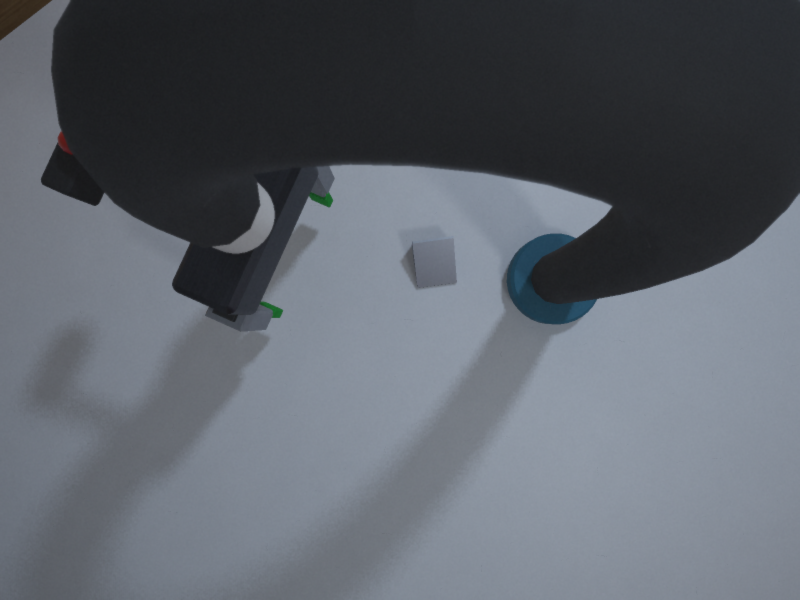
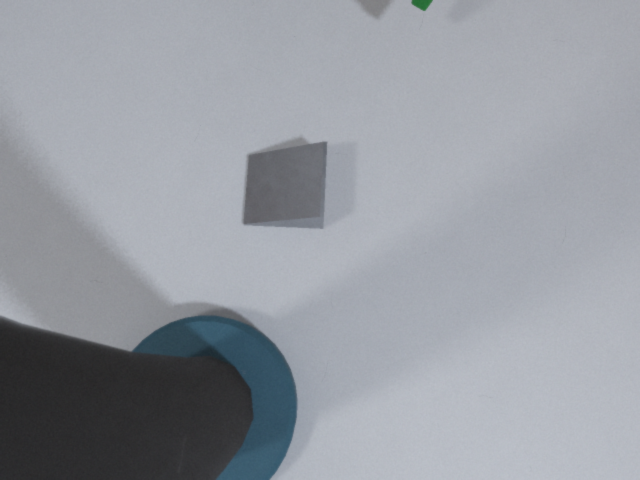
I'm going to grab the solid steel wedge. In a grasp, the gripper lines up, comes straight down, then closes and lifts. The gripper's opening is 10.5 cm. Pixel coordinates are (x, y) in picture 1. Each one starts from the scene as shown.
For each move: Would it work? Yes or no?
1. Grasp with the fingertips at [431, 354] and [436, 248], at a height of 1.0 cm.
No
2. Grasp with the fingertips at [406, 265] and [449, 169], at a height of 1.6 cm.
No
